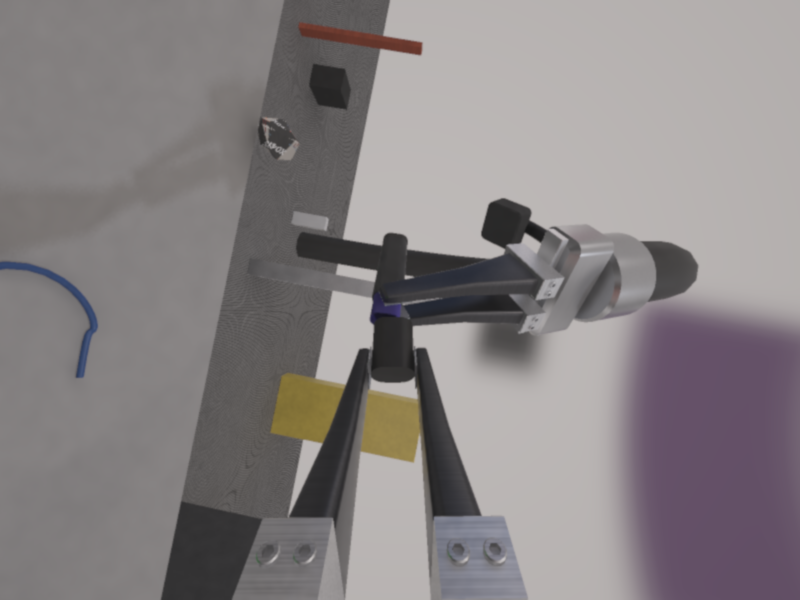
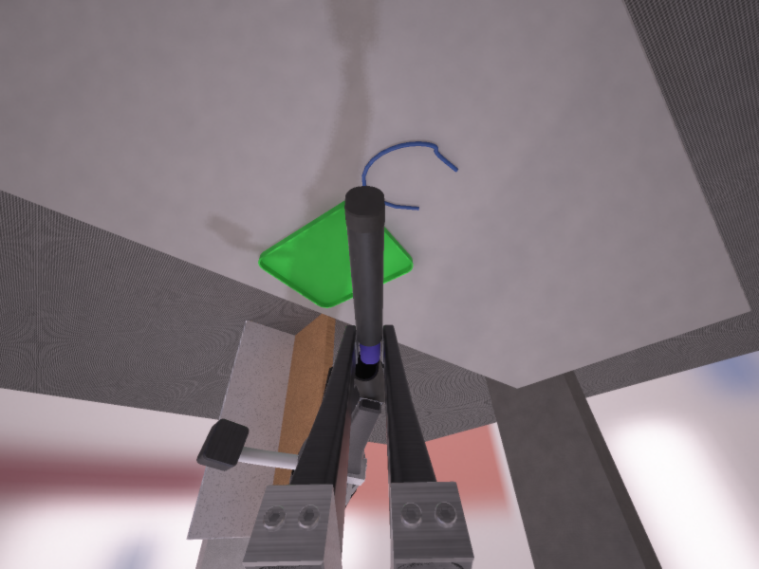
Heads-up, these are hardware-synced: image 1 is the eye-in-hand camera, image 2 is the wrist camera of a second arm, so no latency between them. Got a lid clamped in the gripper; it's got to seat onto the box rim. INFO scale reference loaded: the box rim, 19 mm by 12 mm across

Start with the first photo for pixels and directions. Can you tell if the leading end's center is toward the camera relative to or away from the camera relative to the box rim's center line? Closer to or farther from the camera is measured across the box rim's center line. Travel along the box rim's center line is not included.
toward
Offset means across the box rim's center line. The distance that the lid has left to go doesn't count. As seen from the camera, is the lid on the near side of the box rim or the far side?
near
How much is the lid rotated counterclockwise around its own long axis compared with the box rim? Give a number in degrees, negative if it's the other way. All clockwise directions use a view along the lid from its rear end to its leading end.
6
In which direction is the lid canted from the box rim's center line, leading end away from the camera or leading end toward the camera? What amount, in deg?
toward, 8°
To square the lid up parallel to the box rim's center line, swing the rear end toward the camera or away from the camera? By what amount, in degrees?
toward, 8°
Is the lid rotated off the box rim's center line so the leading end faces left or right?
left
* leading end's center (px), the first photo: (393, 325)
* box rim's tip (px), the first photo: (384, 320)
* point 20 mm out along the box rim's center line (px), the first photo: (381, 343)
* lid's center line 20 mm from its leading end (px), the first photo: (392, 353)
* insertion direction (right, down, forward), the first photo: [0.05, -0.62, 0.78]
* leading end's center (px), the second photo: (365, 364)
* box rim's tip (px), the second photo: (370, 350)
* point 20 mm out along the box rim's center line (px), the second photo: (370, 366)
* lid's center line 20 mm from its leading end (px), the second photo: (371, 381)
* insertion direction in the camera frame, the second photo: [0.00, -0.69, -0.72]
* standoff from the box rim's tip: 6.7 mm
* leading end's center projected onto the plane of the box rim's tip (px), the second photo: (365, 358)
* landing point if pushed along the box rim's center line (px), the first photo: (394, 317)
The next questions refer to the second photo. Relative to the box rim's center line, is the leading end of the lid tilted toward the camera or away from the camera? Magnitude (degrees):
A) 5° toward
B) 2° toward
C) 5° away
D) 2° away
C
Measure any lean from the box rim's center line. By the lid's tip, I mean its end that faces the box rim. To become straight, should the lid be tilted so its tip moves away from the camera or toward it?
It should be tilted so its tip moves toward the camera.
